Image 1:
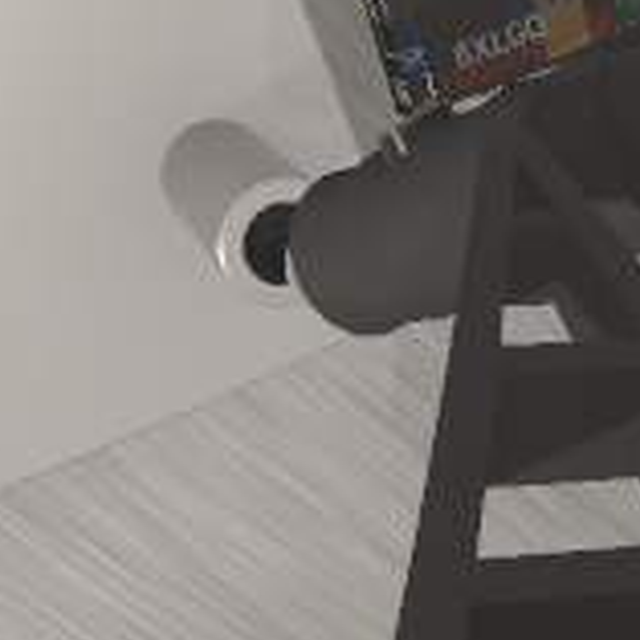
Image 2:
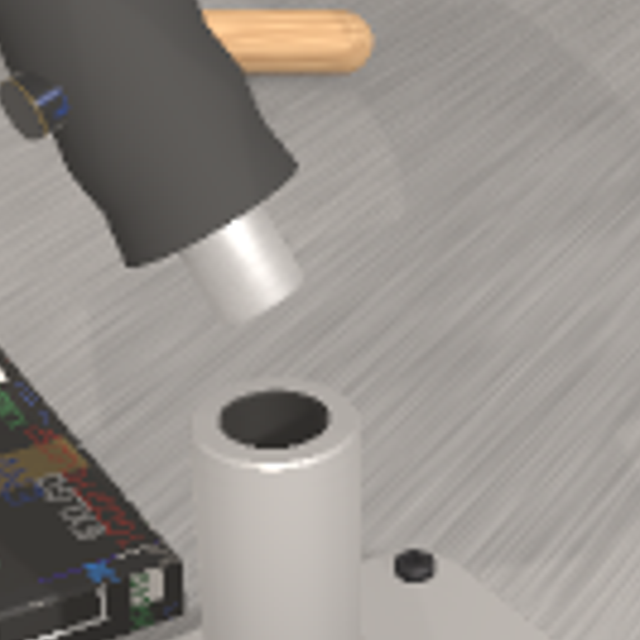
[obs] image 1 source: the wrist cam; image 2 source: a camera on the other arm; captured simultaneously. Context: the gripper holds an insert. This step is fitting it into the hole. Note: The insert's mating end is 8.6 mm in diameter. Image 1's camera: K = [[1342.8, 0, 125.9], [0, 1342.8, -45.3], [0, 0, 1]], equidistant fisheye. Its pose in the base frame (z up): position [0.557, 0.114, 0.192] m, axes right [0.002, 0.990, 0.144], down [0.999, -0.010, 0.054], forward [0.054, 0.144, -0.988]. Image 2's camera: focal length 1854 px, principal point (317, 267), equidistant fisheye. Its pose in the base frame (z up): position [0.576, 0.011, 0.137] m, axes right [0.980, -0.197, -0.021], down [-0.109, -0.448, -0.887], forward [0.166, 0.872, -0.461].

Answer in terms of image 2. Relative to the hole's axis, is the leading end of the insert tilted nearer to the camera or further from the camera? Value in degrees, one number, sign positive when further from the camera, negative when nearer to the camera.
-14

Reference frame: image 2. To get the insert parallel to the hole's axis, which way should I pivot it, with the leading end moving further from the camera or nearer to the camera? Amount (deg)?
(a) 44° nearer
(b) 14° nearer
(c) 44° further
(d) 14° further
d
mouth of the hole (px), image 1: (285, 243)
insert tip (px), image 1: (317, 268)
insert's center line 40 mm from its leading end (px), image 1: (562, 174)
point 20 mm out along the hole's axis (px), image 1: (335, 293)
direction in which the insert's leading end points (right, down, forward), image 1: [-0.40, 0.38, 0.83]
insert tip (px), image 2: (263, 300)
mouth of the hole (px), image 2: (274, 418)
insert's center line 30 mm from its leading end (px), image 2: (90, 12)
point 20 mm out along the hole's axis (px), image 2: (266, 225)
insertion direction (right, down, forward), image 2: [0.02, 0.89, 0.46]
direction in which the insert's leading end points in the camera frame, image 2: [0.49, 0.84, 0.22]
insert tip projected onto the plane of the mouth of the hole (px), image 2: (268, 418)
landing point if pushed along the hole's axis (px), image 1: (287, 239)

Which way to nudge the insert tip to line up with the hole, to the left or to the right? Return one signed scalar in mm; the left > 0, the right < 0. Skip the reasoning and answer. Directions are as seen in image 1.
0.2

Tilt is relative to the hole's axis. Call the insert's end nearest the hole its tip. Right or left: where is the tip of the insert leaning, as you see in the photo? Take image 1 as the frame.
left

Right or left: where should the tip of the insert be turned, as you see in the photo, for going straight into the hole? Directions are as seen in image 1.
right

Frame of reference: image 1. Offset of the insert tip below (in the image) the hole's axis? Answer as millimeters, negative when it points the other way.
-0.5
